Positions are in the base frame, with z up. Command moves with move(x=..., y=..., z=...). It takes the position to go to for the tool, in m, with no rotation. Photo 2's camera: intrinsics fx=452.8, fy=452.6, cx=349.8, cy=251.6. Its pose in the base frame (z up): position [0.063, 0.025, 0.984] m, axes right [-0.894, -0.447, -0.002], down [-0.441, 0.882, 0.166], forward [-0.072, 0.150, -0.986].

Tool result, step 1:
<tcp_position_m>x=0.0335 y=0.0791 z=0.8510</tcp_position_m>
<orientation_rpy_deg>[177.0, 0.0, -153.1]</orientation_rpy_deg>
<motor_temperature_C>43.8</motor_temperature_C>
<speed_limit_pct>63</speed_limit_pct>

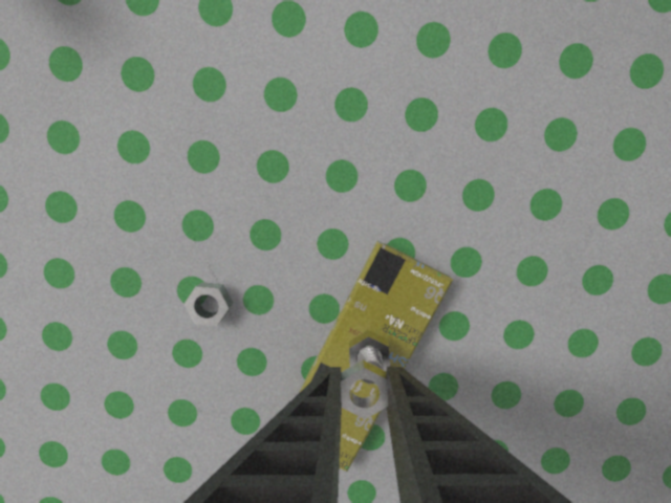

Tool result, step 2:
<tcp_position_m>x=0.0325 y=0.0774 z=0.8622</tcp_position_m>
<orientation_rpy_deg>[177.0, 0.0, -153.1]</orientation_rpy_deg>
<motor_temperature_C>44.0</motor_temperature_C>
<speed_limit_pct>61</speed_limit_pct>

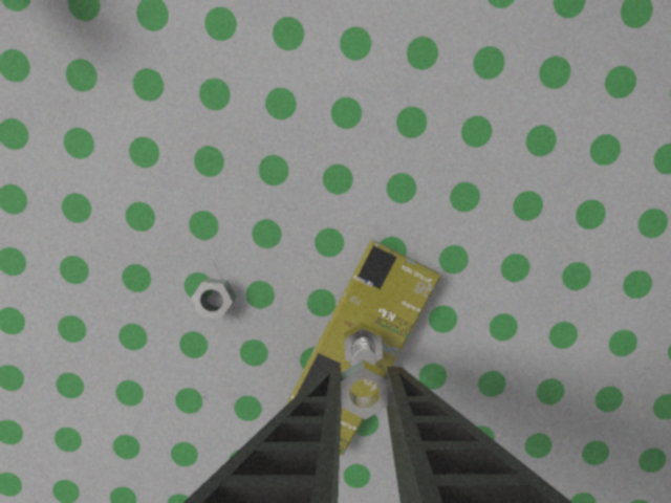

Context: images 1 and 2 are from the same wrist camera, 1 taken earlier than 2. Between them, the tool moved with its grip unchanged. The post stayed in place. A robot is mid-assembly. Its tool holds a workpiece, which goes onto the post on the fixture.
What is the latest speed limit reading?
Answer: 61%
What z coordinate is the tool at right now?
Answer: 0.8622
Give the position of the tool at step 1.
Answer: x=0.0335 y=0.0791 z=0.8510
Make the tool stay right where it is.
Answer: move(x=0.0325, y=0.0774, z=0.8622)
